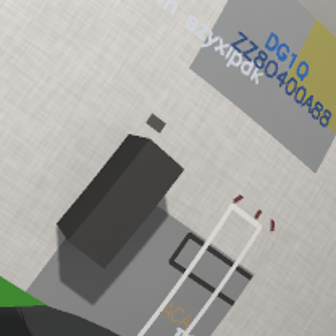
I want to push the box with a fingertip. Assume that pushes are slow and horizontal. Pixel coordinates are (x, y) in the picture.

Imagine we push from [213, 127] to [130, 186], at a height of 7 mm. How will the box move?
It slides along with almost no turn.

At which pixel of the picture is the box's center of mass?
[118, 198]
